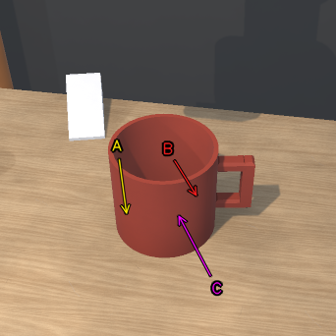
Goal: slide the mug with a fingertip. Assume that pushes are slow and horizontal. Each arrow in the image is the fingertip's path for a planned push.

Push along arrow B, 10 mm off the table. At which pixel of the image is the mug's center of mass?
[172, 192]

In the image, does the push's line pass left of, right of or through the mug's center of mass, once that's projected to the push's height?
Right of it

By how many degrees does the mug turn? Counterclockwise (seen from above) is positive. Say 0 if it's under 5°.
-19
